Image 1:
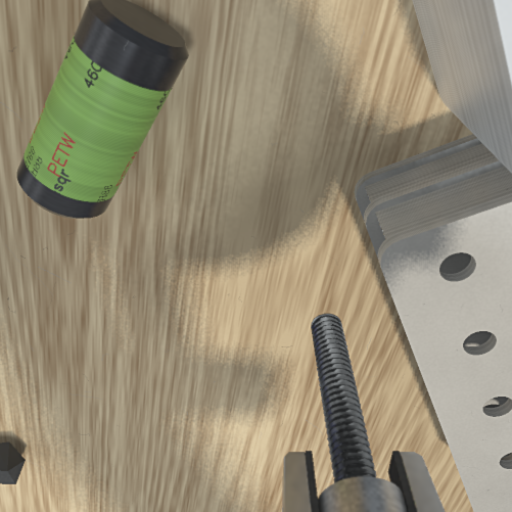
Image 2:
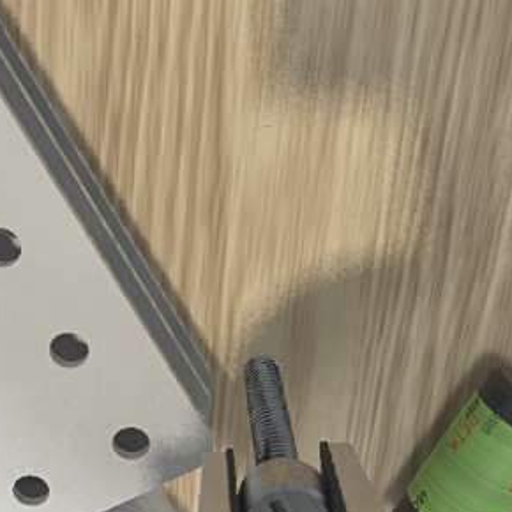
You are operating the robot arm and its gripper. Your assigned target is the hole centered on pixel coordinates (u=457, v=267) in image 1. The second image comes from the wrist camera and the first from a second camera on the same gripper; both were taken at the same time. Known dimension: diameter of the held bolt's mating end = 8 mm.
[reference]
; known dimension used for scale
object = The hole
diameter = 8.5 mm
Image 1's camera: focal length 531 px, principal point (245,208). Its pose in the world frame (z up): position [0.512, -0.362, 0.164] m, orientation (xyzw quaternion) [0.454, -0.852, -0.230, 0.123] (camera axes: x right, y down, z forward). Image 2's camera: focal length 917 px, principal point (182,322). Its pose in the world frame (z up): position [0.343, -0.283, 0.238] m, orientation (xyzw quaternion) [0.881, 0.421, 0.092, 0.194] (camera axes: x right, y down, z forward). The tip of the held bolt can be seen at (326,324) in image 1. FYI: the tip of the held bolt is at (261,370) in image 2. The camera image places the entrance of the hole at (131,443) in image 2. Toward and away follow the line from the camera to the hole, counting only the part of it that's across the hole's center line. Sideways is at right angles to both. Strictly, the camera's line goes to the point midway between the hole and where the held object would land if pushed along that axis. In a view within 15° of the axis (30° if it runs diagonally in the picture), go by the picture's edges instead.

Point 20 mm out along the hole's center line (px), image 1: (491,326)
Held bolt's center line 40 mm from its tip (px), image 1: (354,473)
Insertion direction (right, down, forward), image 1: [0.00, -0.50, 0.86]
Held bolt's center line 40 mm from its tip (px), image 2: (279,477)
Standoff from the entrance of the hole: 1 mm
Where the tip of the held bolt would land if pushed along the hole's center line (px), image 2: (261,367)
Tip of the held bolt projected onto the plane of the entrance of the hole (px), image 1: (325,320)

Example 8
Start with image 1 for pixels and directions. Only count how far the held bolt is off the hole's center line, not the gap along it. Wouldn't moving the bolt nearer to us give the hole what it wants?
Yes

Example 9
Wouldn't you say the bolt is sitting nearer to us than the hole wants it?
No

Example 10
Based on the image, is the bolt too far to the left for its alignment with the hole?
Yes
